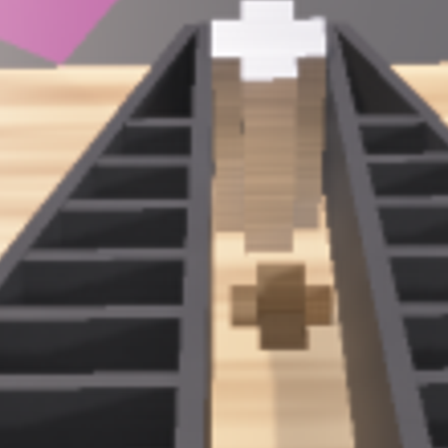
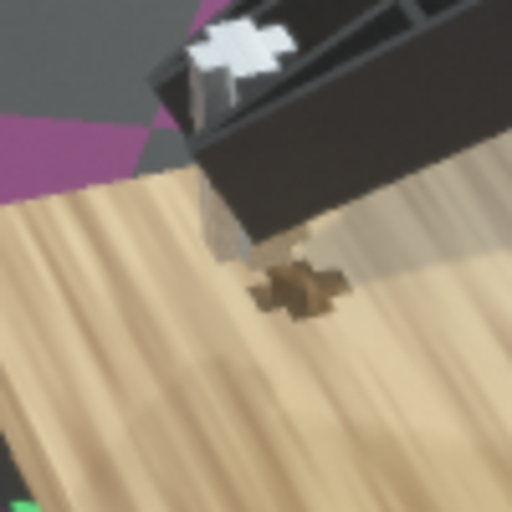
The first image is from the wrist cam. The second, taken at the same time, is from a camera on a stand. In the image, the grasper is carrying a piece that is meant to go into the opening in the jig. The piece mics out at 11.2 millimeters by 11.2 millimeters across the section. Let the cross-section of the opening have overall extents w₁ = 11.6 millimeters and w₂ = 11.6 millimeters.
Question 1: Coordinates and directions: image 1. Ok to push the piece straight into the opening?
Not yet. Tilt the piece's tail end 2° toward the viewer, pivoting on its tip. Shift the piece 1.8 mm to the right and 5.7 mm toward the viewer. Then push it straight in.
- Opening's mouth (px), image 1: x=282, y=305
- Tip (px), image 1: x=267, y=212
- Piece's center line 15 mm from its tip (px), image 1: x=268, y=119
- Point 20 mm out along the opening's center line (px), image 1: x=285, y=194
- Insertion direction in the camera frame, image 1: [0.00, 0.71, 0.71]
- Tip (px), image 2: x=256, y=240
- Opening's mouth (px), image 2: x=300, y=290
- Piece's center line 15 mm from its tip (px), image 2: x=248, y=133
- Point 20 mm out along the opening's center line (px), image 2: x=297, y=148
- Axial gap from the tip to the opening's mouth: 9.5 mm
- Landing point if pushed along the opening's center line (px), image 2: x=258, y=307
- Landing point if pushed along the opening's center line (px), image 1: x=266, y=263
